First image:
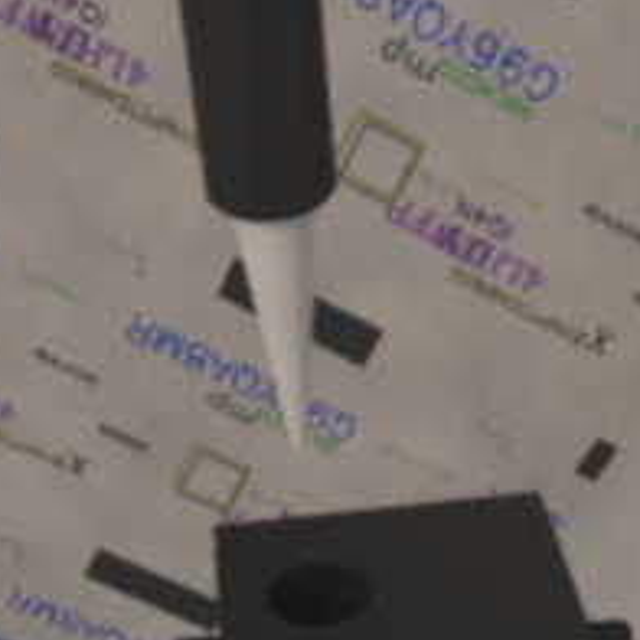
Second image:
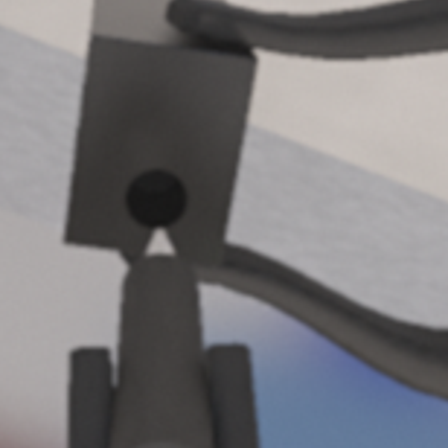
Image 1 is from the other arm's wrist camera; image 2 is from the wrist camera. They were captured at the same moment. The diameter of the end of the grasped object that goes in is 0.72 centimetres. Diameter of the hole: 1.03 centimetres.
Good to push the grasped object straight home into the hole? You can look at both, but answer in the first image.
Yes. It's lined up and straight, so guide it straight in.
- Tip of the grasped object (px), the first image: (300,443)
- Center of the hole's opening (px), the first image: (319,594)
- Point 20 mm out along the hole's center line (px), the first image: (303,417)
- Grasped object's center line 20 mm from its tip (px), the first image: (276,232)
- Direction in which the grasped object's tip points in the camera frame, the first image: [0.06, 0.80, 0.60]
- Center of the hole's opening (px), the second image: (156,199)
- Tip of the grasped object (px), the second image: (159,234)
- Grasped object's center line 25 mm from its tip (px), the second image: (160,293)
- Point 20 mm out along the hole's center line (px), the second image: (160,236)
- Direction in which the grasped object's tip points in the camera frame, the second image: [0.01, -0.39, 0.92]
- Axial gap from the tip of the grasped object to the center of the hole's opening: 17 mm
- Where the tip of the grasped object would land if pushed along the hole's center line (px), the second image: (156,202)
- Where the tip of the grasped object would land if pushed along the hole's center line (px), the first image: (314,596)
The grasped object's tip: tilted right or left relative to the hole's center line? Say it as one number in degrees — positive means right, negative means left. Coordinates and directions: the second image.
2
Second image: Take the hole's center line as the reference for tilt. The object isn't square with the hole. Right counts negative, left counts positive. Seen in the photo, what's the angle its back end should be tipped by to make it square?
-2°
